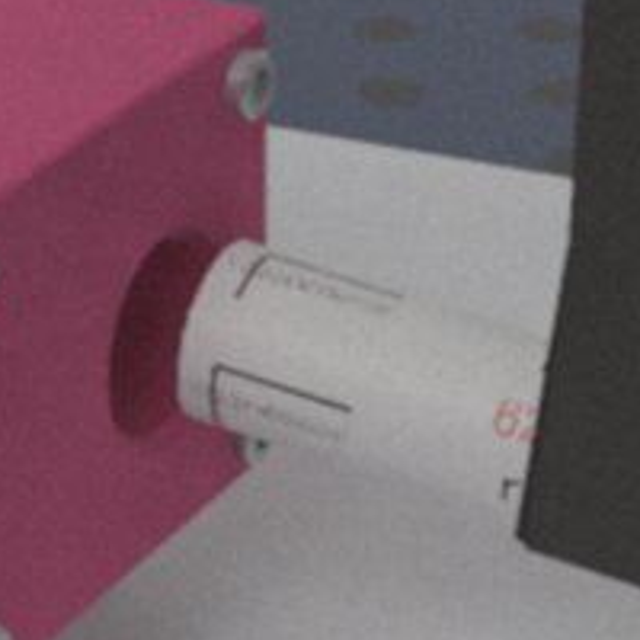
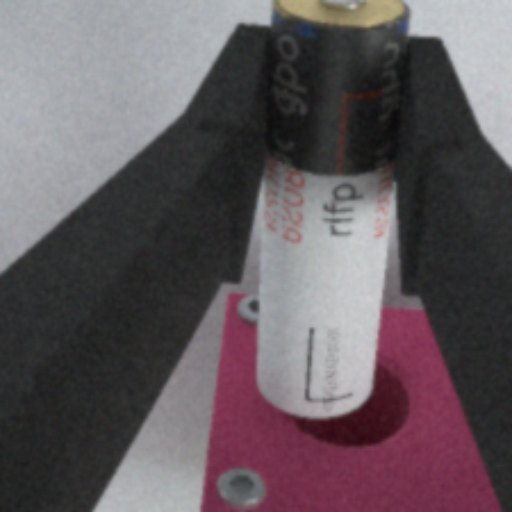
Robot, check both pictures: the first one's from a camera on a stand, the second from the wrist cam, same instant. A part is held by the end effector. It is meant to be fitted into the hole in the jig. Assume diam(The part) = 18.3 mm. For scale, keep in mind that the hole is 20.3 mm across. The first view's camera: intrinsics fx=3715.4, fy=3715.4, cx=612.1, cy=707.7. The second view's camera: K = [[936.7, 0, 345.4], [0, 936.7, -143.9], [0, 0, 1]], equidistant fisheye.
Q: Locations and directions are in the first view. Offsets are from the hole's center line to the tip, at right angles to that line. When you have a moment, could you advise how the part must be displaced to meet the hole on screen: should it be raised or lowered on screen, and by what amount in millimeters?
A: Lowered, 2.5 mm
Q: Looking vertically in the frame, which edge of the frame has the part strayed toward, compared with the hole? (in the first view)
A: The top edge
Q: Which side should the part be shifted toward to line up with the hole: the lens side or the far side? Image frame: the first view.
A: the lens side
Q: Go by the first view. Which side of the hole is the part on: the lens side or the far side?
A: the far side
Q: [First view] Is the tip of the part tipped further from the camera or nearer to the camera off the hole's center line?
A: nearer
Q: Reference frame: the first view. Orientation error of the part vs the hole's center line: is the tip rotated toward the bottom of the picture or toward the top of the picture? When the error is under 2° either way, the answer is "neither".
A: up
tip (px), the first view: (216, 327)
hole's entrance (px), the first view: (167, 341)
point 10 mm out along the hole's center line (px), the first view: (257, 363)
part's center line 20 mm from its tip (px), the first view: (399, 388)
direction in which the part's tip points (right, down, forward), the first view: [-0.93, -0.32, 0.21]
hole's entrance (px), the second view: (349, 394)
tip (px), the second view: (314, 381)
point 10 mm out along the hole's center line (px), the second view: (357, 354)
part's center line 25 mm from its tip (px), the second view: (323, 257)
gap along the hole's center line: 2.2 mm
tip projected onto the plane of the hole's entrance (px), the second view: (312, 389)
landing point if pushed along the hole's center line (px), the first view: (196, 323)
